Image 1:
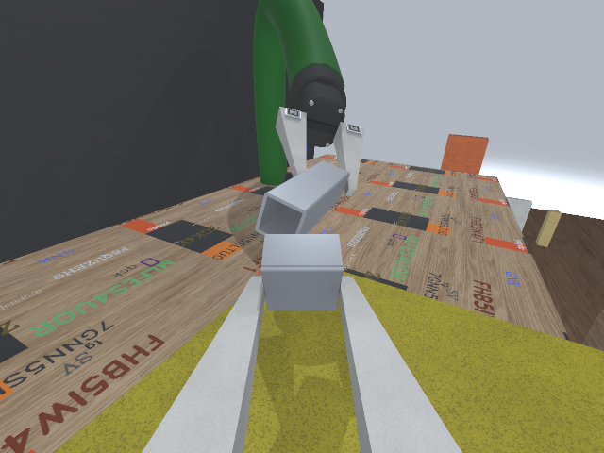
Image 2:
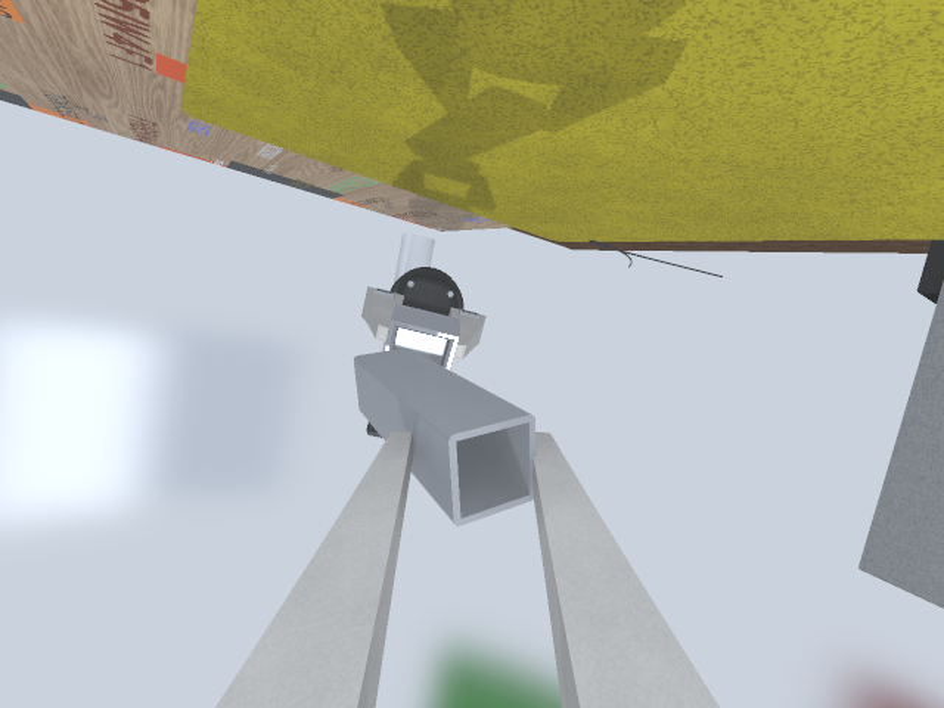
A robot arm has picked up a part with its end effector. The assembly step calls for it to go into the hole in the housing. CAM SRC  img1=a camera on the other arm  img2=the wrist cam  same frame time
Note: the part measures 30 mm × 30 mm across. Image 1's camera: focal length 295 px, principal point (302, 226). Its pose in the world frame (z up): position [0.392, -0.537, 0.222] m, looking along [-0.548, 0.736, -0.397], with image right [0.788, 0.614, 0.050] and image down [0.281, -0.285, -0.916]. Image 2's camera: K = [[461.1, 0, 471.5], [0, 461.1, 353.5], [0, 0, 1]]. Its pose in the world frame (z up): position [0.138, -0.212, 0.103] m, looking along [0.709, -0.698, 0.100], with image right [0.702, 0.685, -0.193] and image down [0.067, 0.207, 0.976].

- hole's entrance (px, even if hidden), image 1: (302, 256)
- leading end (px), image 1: (279, 221)
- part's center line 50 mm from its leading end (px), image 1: (307, 199)
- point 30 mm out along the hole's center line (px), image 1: (302, 219)
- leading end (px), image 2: (385, 379)
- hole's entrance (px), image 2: (418, 358)
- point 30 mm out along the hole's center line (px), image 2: (412, 387)
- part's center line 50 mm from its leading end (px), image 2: (420, 408)
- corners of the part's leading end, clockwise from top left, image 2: (353, 356), (410, 347), (414, 401), (359, 413)
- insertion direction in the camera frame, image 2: [-0.01, -0.49, 0.87]
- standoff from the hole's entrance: 27.4 mm
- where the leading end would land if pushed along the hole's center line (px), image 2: (392, 353)
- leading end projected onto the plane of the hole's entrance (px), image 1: (277, 255)

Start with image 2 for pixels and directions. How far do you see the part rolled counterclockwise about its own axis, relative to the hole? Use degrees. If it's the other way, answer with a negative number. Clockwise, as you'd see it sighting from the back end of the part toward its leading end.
+14.4

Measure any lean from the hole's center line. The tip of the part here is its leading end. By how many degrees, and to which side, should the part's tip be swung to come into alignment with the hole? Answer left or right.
21.8 degrees, right

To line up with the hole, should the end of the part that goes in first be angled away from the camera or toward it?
toward

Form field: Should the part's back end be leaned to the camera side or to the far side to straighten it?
The back end should be leaned 23.1° to the far side.

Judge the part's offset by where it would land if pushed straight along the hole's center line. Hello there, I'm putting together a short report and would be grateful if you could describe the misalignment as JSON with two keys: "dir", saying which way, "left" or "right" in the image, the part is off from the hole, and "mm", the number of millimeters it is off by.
{"dir": "left", "mm": 14.4}

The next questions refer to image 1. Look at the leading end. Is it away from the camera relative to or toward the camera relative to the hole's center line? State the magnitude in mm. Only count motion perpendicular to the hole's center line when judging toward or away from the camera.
toward, 0.1 mm
